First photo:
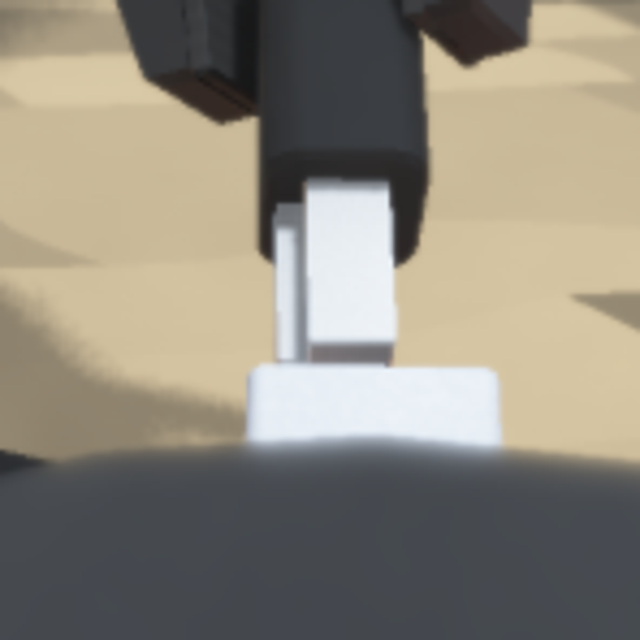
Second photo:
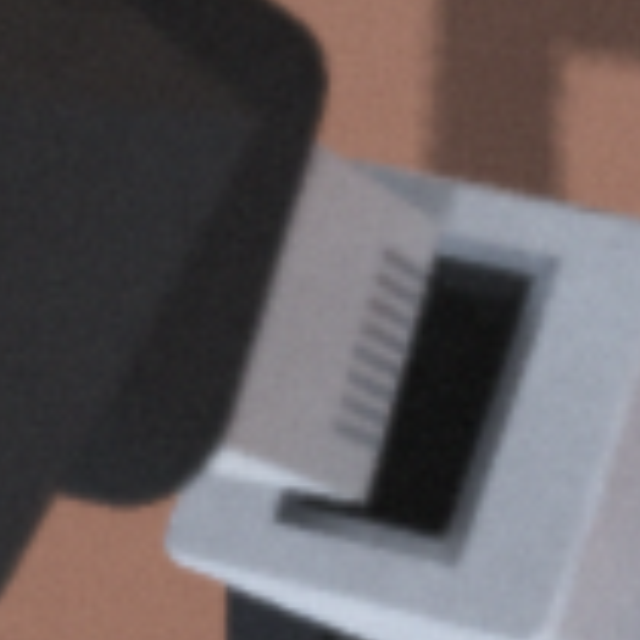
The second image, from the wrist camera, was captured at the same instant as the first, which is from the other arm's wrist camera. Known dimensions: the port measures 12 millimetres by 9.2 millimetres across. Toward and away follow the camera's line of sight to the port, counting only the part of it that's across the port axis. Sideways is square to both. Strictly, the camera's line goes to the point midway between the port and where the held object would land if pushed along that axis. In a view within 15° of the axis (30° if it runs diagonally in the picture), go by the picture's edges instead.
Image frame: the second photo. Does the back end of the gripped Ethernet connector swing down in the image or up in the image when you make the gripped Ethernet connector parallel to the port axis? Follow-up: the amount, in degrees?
up, 4 degrees
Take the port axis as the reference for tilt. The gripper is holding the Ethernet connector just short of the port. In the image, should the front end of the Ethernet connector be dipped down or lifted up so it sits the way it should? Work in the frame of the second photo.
down
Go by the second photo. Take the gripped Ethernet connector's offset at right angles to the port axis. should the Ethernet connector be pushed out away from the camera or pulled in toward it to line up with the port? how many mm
pulled in toward the camera, 2 mm
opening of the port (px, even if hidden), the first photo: x=369, y=430
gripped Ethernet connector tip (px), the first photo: x=347, y=379
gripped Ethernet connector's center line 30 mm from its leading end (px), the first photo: x=338, y=71
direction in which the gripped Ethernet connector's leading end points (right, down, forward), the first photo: [0.05, 0.83, -0.55]
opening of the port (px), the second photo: x=418, y=389
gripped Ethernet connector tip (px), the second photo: x=334, y=351
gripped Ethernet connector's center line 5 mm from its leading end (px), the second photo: x=270, y=318
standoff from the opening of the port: 5 mm
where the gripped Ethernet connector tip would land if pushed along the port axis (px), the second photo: x=383, y=383
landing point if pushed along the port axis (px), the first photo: x=347, y=429
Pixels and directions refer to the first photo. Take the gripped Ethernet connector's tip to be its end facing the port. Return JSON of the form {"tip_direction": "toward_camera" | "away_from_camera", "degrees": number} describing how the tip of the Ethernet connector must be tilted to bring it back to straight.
{"tip_direction": "toward_camera", "degrees": 3}
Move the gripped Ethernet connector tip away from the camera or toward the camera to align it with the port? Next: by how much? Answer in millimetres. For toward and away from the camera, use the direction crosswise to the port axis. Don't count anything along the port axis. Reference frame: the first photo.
0 mm
